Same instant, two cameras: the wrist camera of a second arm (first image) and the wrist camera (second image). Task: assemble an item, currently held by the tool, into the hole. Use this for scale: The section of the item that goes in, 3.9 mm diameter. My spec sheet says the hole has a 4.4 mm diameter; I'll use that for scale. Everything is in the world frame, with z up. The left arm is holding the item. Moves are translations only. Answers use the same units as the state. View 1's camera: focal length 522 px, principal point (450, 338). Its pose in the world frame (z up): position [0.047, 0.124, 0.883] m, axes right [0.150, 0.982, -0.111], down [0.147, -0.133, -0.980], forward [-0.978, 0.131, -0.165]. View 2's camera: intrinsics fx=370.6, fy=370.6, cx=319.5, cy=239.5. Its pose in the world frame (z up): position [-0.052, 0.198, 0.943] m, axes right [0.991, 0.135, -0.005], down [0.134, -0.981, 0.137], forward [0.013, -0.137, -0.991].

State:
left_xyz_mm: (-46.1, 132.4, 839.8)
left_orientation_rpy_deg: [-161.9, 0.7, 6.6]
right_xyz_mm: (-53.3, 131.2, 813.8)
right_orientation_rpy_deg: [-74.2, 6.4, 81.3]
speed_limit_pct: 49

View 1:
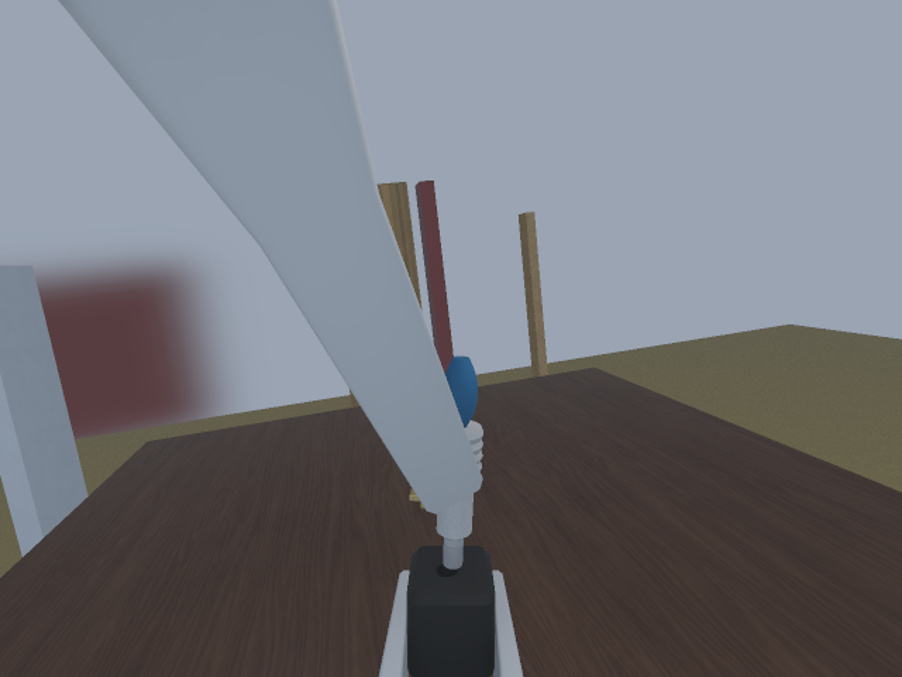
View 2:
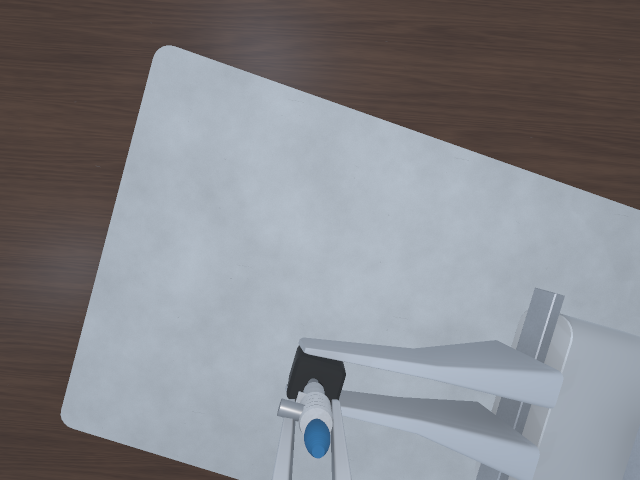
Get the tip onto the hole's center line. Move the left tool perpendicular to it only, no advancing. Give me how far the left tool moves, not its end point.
(1.3, -1.4, 0.1)
